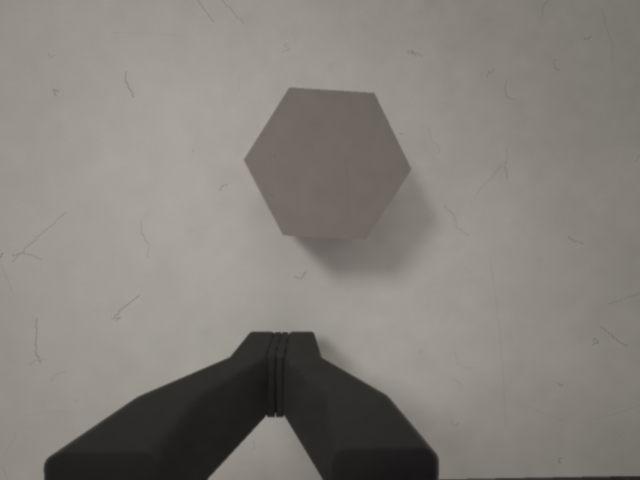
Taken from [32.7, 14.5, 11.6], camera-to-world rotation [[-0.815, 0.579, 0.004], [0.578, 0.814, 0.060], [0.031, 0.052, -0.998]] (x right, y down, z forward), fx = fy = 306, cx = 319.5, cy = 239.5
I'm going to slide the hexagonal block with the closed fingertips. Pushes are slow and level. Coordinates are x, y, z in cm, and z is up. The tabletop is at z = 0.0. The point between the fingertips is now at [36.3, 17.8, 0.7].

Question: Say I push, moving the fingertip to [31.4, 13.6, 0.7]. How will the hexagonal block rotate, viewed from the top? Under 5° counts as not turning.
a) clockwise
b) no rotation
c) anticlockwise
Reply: b

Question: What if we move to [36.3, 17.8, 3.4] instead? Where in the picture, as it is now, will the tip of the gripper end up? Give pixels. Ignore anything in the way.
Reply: [272, 399]
